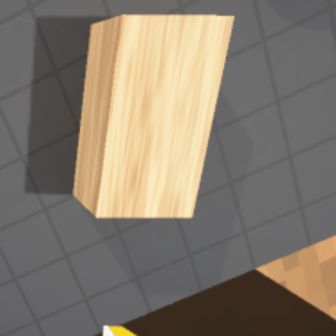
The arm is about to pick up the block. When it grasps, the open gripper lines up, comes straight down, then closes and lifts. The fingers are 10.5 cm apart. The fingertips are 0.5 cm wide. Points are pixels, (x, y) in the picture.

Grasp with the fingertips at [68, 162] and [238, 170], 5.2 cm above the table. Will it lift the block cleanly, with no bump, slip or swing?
No.
